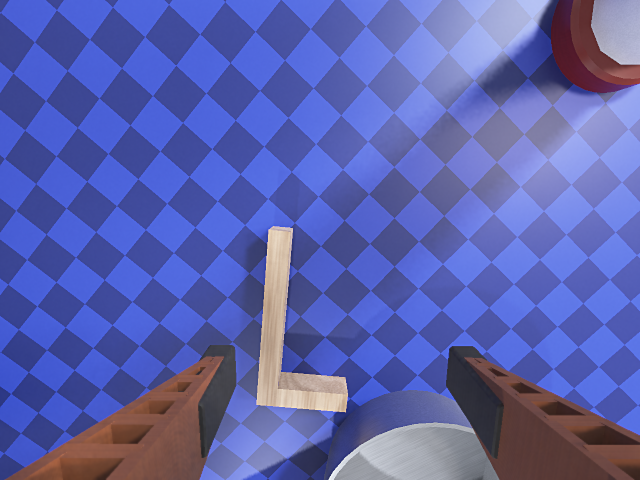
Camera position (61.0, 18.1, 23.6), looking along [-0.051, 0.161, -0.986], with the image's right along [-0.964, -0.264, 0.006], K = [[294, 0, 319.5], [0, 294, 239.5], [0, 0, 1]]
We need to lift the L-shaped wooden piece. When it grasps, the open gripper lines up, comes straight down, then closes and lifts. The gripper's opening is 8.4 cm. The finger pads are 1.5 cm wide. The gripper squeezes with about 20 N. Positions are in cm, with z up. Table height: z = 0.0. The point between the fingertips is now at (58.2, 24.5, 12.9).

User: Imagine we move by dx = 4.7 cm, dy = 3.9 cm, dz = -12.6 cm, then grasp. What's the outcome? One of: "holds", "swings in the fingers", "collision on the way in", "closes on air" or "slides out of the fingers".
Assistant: holds

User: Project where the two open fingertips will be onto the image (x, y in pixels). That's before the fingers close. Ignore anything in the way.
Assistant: (212, 304) and (312, 304)

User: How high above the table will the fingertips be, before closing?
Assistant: 0.2 cm

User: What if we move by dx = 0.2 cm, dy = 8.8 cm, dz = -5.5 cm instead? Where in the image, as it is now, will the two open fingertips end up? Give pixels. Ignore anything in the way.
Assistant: (226, 437) and (359, 437)

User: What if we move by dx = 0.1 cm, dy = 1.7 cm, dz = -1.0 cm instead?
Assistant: (230, 385) and (421, 386)

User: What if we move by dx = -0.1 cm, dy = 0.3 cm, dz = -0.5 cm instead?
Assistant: (240, 366) and (441, 367)

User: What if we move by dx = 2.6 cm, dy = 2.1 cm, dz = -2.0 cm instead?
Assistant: (184, 366) and (362, 367)
